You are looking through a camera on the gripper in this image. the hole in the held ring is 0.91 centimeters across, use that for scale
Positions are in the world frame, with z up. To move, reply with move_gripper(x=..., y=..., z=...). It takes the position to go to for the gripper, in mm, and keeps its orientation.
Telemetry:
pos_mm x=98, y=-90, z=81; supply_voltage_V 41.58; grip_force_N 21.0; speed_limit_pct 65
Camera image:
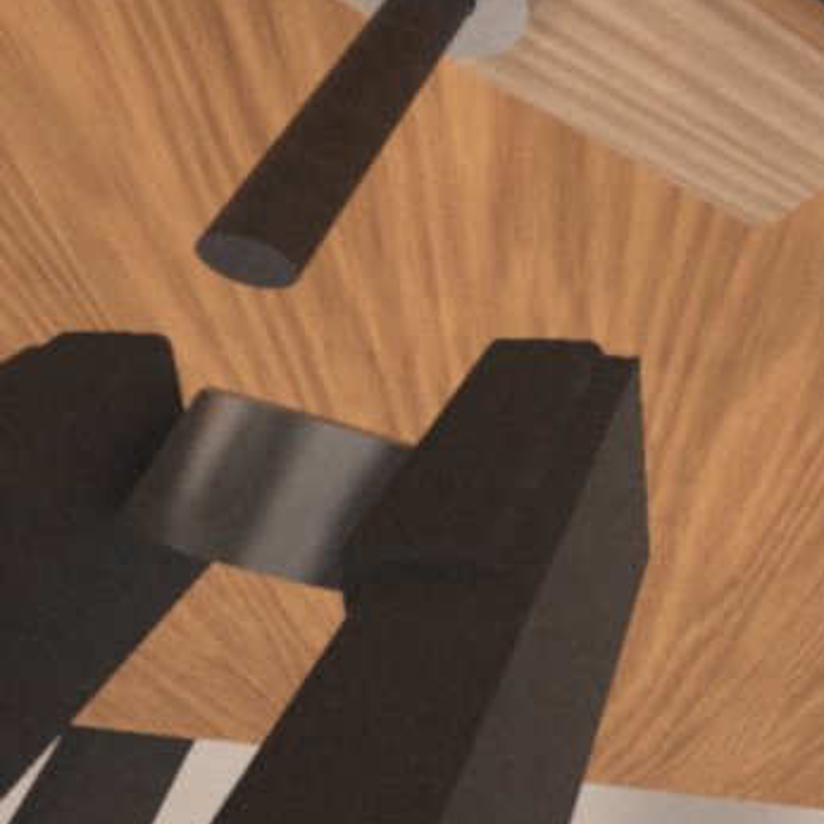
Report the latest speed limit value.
65%
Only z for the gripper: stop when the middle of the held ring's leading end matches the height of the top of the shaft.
move_gripper(x=98, y=-90, z=66)
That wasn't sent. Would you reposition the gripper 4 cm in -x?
move_gripper(x=58, y=-90, z=81)
